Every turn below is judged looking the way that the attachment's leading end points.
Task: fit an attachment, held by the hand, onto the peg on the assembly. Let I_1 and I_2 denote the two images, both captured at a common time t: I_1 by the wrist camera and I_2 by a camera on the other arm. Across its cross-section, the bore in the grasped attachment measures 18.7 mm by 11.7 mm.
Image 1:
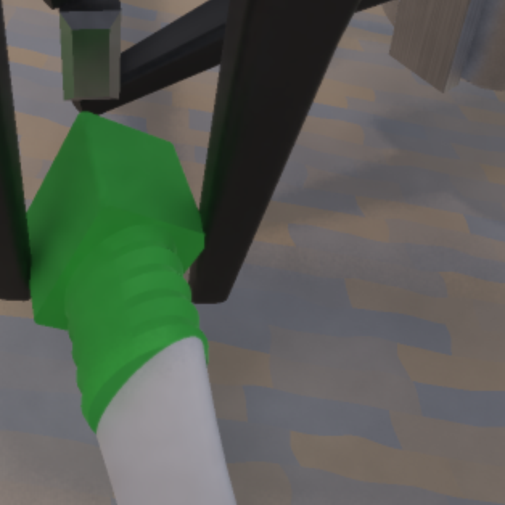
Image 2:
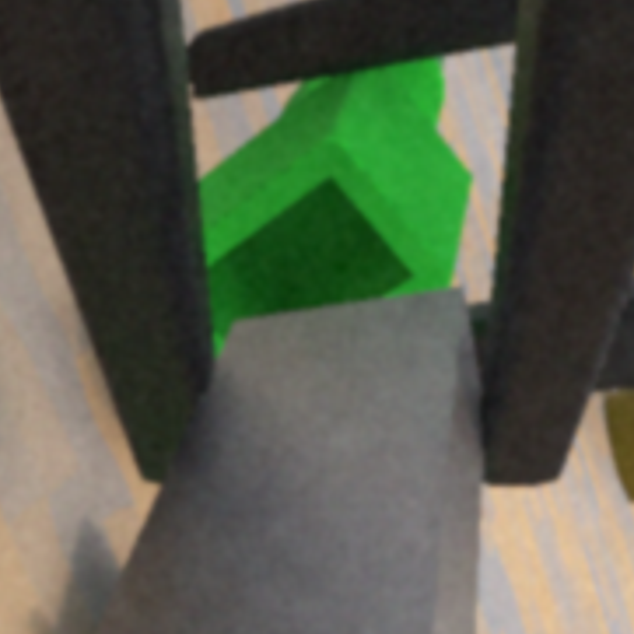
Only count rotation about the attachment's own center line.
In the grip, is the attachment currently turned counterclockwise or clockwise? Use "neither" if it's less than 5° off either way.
clockwise
